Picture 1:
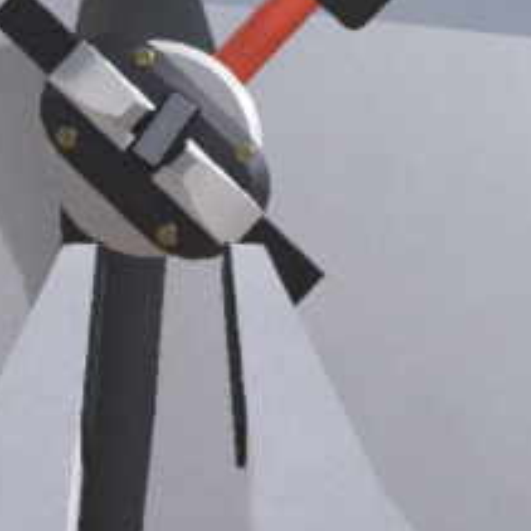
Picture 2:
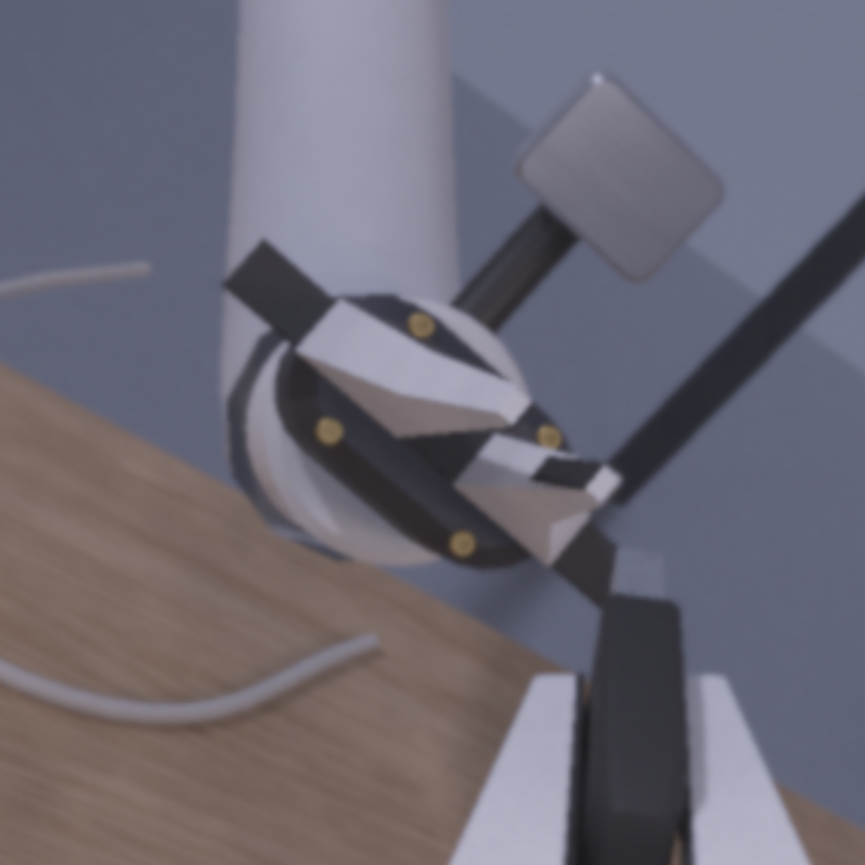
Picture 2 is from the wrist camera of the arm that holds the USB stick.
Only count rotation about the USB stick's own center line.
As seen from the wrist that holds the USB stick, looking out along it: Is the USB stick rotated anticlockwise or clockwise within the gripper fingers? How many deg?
8.4° clockwise
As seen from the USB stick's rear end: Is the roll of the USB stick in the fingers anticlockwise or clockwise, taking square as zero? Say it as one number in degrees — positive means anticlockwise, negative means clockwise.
-8.4
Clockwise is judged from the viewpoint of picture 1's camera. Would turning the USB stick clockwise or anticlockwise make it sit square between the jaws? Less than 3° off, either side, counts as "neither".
Clockwise
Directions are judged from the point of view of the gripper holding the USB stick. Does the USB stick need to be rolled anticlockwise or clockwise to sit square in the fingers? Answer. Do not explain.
Anticlockwise
